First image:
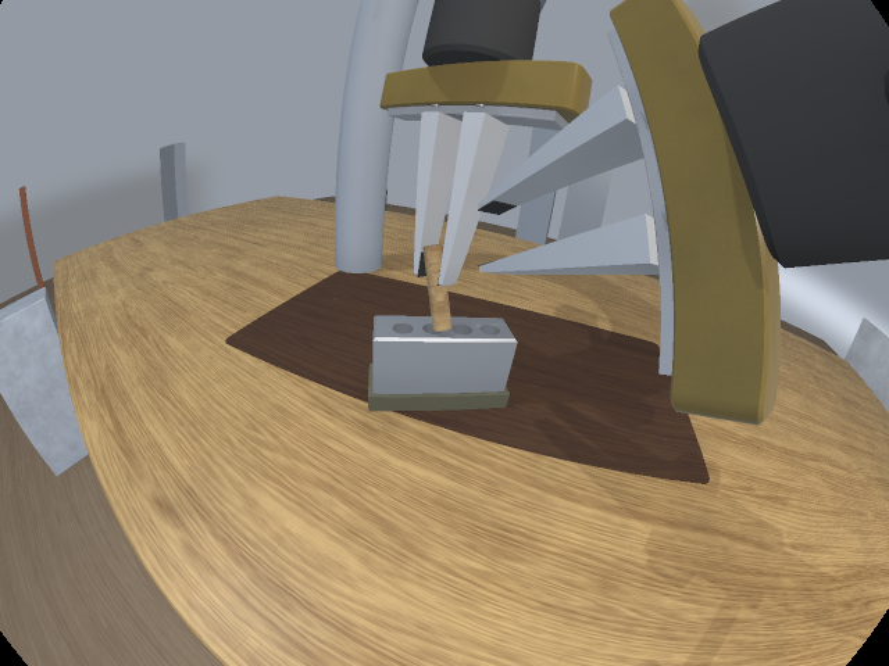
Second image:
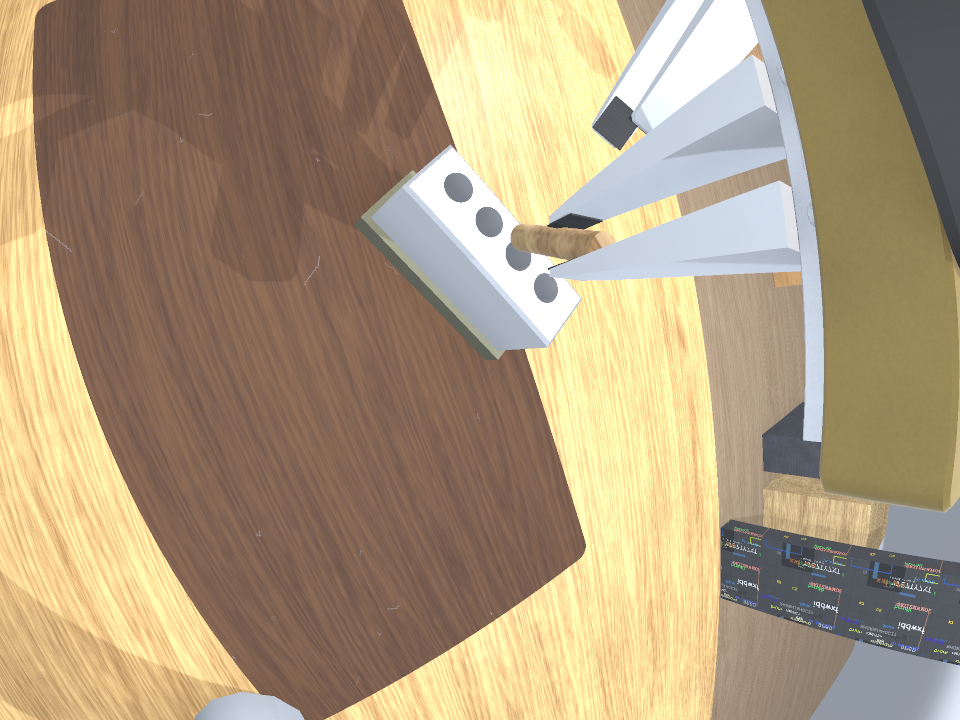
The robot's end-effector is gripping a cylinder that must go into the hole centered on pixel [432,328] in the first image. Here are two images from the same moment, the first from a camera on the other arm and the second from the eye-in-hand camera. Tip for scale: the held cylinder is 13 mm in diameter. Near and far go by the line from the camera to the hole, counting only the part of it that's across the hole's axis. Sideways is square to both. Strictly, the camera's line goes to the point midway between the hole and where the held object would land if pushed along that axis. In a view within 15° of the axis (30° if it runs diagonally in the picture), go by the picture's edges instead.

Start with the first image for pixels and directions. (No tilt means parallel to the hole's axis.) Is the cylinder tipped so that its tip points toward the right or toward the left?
Its tip points toward the right.

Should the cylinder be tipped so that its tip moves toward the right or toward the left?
Its tip should move toward the left.

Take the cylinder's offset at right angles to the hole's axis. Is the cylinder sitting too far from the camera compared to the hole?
No

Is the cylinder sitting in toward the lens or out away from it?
in

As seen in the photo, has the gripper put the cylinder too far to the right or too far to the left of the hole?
It has put it too far to the right.

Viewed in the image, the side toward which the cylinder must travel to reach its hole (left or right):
Left

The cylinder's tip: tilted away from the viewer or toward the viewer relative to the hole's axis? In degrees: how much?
toward, 12°
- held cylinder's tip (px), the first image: (442, 328)
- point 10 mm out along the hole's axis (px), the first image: (434, 316)
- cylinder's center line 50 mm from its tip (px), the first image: (433, 255)
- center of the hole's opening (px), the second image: (518, 255)
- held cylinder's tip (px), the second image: (522, 237)
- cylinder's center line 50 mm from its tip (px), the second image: (591, 247)
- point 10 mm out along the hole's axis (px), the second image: (531, 251)
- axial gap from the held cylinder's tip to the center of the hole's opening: 3.9 mm
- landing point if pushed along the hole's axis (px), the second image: (517, 239)
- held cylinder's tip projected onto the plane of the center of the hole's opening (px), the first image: (441, 333)
